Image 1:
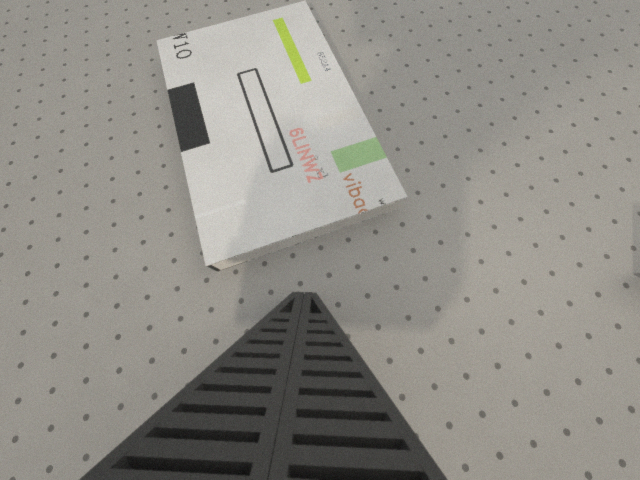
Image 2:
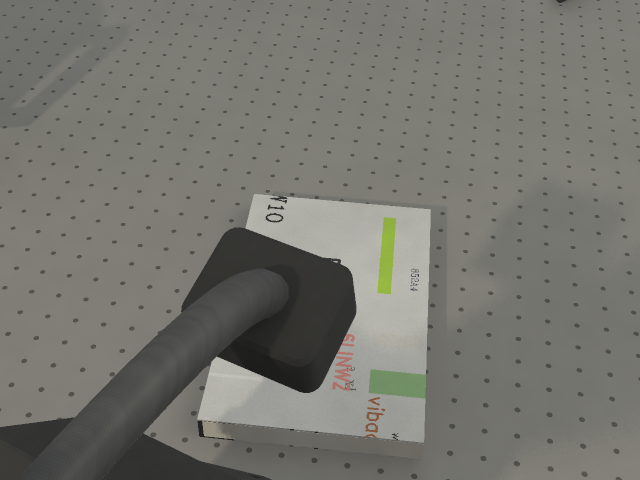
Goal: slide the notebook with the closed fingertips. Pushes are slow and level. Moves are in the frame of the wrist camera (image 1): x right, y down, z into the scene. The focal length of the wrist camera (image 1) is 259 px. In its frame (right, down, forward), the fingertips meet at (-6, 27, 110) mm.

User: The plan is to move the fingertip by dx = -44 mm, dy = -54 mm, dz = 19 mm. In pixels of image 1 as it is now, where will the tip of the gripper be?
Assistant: (219, 186)

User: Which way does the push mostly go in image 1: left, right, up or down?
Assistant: up

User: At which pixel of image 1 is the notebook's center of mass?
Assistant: (267, 117)

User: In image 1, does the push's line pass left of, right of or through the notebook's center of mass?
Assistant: Left of it

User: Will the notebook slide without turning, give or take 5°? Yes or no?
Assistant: No

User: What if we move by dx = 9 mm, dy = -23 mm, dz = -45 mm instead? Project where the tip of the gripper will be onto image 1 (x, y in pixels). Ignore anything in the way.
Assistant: (331, 255)
